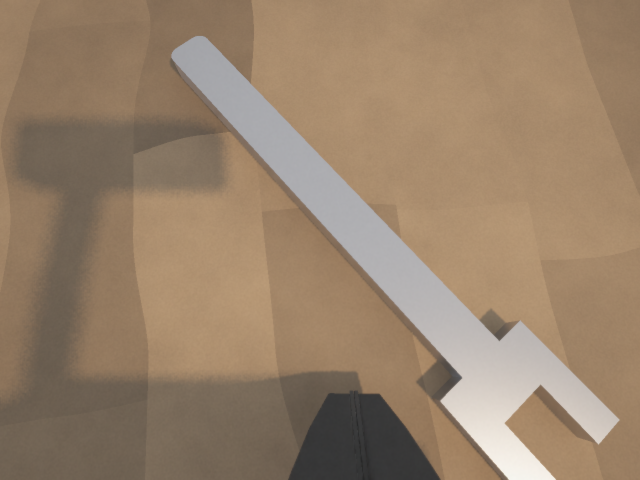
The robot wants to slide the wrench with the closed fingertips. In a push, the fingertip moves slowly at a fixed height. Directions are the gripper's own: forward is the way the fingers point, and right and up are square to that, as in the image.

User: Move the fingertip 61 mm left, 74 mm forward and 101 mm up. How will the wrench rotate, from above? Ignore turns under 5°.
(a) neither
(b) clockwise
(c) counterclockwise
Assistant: a

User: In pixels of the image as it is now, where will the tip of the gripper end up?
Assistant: (200, 86)
